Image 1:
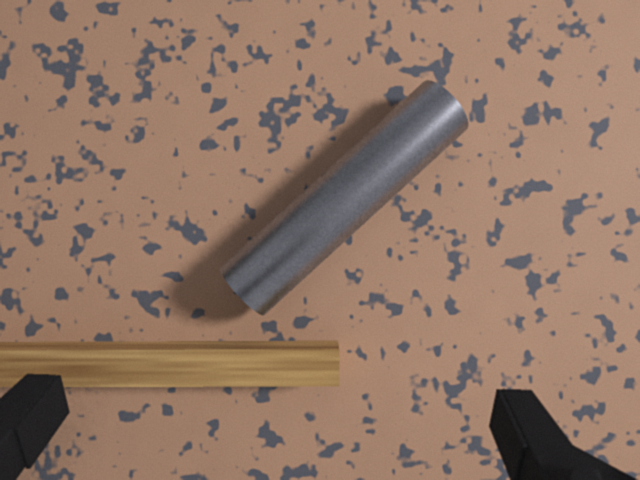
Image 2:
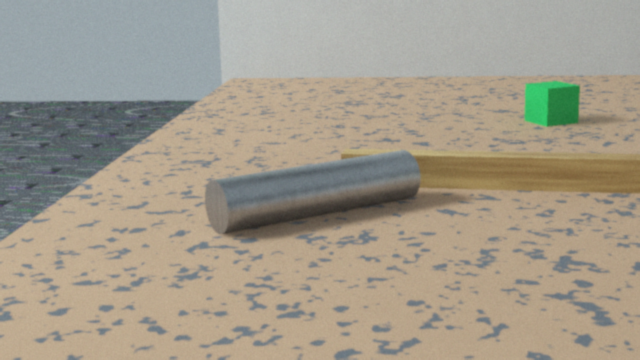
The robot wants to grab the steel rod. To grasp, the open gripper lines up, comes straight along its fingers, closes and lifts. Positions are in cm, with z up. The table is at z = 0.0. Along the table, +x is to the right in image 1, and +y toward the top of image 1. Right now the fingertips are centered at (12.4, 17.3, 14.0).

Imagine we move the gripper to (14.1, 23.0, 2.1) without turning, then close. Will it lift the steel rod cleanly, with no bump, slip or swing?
No.

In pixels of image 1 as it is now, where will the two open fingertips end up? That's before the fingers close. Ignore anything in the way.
(240, 198) and (439, 203)

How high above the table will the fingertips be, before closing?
2.1 cm

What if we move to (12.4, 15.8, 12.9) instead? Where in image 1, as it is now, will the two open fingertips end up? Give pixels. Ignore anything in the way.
(91, 439) and (478, 452)

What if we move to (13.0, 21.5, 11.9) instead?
(137, 212) and (487, 221)

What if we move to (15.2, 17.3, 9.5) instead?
(233, 352) and (534, 361)

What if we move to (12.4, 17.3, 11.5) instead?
(115, 367) and (460, 378)
